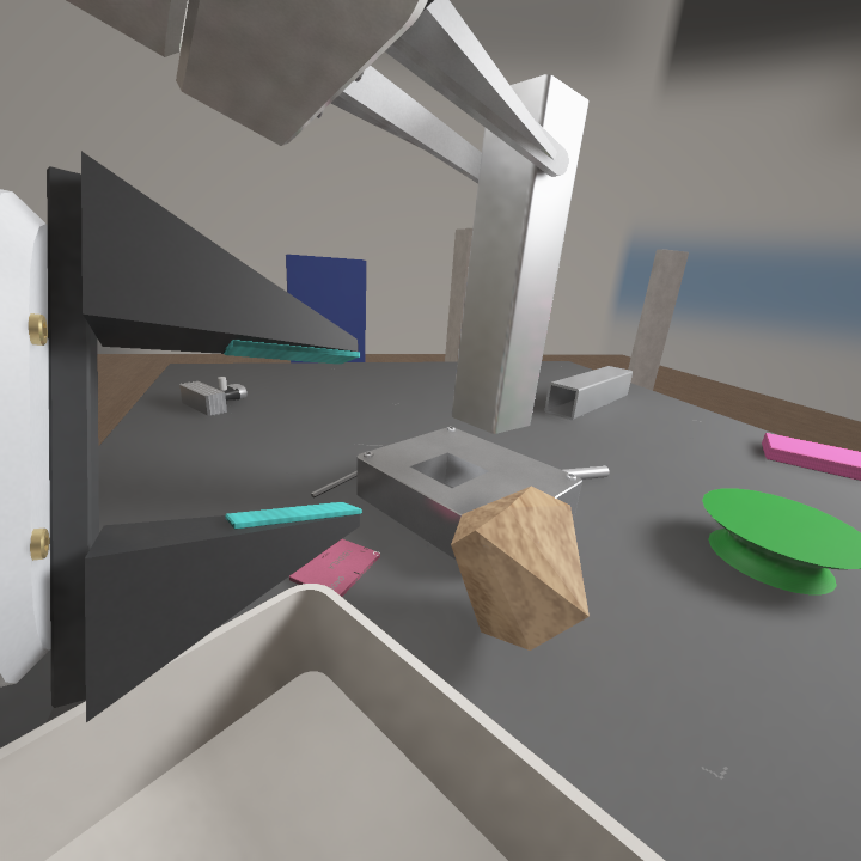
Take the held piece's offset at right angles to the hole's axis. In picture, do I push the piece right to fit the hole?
No
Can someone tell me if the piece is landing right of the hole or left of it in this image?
It's landing right of it.
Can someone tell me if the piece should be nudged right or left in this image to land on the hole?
It should be nudged left.
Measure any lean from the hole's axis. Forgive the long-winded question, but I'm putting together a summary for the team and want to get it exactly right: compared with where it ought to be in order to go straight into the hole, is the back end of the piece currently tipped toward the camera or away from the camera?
Away
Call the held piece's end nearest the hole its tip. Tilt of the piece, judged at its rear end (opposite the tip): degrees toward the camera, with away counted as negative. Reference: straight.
-2°
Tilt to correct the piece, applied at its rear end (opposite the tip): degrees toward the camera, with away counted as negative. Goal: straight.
2°
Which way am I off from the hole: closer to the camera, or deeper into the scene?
Deeper into the scene.
